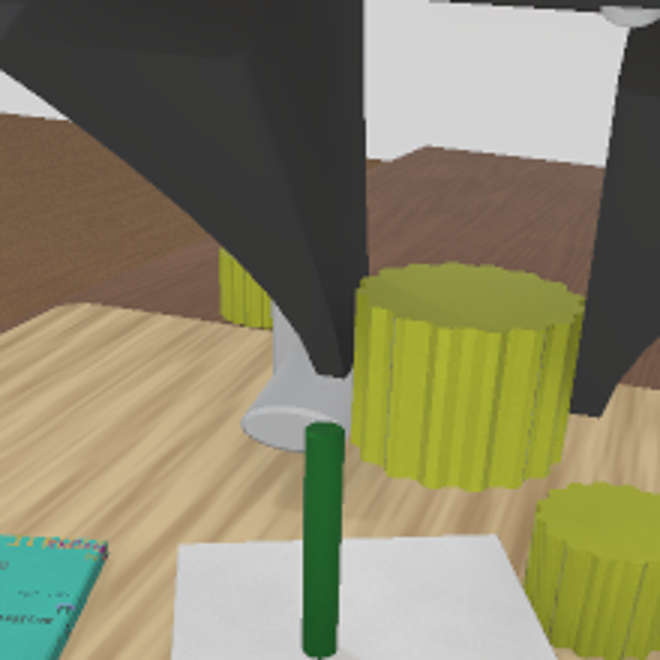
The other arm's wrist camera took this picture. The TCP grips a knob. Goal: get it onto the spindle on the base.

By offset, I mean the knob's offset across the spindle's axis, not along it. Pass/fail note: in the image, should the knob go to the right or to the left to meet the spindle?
To the left
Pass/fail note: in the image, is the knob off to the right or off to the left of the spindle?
Off to the right
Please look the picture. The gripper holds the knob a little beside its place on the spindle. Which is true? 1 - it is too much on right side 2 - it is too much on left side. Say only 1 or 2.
1
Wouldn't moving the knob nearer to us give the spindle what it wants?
No
